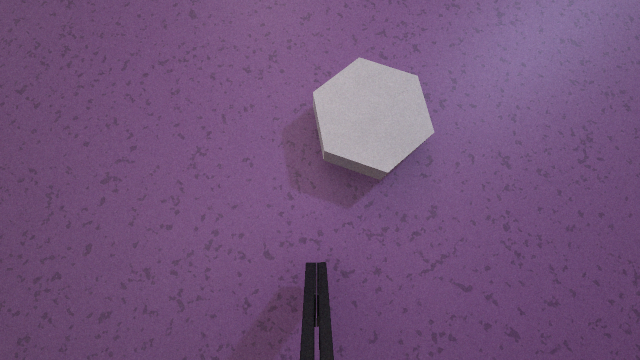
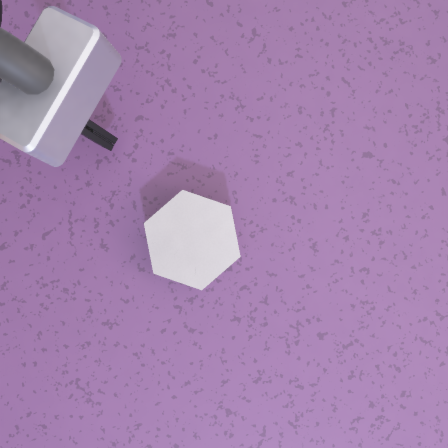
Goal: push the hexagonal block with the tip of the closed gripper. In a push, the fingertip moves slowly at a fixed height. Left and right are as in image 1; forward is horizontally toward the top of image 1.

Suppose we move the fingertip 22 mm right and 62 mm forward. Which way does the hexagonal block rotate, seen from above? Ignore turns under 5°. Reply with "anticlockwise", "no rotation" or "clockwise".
no rotation

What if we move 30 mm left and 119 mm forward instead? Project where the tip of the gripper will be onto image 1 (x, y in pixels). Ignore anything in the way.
[259, 35]

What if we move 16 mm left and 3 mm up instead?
[277, 277]

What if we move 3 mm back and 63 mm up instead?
[316, 332]

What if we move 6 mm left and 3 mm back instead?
[302, 284]
